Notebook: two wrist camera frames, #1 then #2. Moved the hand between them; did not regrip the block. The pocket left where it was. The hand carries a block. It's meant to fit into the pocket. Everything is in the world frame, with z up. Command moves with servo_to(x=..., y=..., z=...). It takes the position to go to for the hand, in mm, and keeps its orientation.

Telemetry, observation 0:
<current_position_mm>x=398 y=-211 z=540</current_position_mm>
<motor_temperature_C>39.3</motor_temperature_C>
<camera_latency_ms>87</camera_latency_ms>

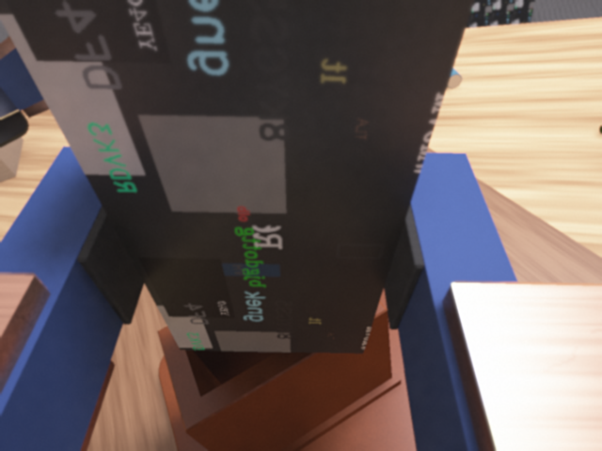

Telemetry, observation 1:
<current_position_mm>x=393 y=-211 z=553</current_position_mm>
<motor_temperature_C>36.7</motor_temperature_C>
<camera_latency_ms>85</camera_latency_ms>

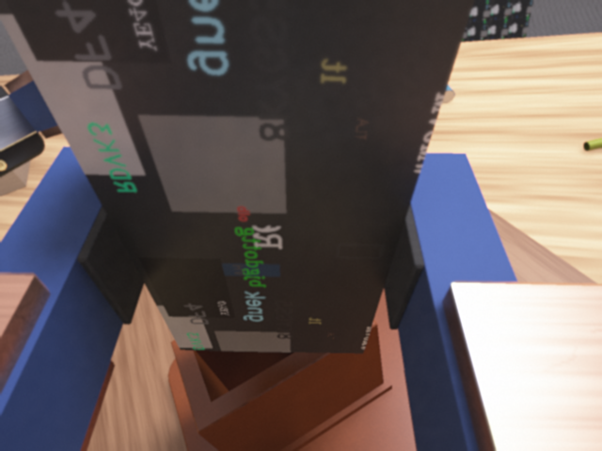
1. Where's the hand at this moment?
x=393 y=-211 z=553
